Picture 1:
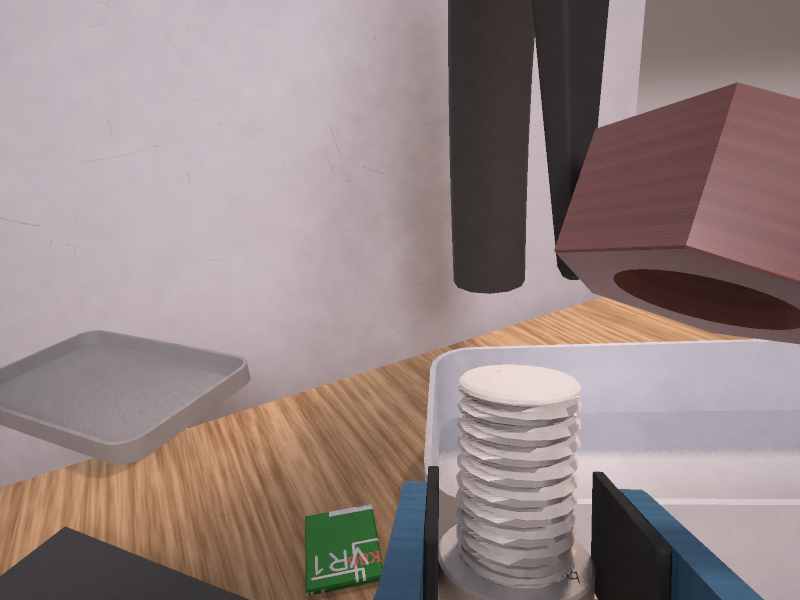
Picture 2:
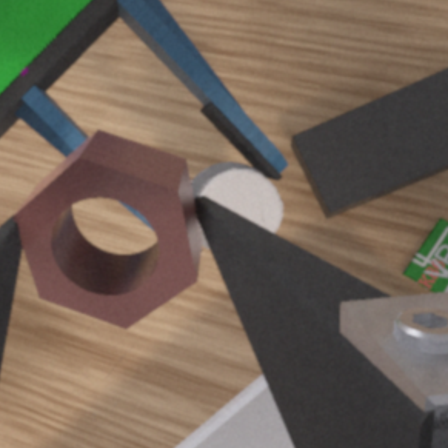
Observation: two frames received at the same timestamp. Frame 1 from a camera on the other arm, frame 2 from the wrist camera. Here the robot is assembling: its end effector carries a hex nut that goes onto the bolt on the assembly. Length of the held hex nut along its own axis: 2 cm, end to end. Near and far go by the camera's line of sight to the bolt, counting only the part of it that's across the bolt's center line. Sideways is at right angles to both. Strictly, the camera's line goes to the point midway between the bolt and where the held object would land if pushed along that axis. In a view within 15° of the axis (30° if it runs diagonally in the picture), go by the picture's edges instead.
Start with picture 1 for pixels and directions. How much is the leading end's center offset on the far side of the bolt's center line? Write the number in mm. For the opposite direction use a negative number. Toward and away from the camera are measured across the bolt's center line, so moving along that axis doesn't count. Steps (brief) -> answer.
Leading end at x=702, y=300, bolt at x=518, y=378
Gap along the axis ≈ 18.4 mm
Pushed straight on, it lands at x=693, y=422
Its miss has a component of 25.4 px toward the camera
Scale that way ≈ 1.72 px/mm
Offset = 25.4 / 1.72 = 14.8 mm
Answer: -14.8
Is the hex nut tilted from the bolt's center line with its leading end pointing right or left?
left
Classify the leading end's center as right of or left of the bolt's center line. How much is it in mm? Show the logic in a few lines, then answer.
Leading end at x=702, y=300, bolt at x=518, y=378
Gap along the axis ≈ 18.4 mm
Pushed straight on, it lands at x=693, y=422
Its miss has a component of 174.0 px right
Scale that way ≈ 6.21 px/mm
Offset = 174.0 / 6.21 = 28.0 mm
Answer: 28.0 mm right
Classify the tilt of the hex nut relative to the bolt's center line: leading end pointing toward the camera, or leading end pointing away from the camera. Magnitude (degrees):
19° toward
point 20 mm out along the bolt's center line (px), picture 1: x=521, y=276
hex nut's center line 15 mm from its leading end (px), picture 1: x=731, y=205
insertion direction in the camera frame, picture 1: [0.01, 0.99, 0.13]
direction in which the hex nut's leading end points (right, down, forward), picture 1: [-0.34, 0.94, -0.08]
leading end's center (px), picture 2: x=119, y=211
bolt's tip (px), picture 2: x=239, y=211
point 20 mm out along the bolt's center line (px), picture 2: x=247, y=213
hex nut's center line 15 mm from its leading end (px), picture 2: x=108, y=237
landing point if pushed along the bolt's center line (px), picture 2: x=126, y=209
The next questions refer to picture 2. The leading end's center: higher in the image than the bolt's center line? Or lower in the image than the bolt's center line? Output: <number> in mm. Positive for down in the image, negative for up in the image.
-0.4
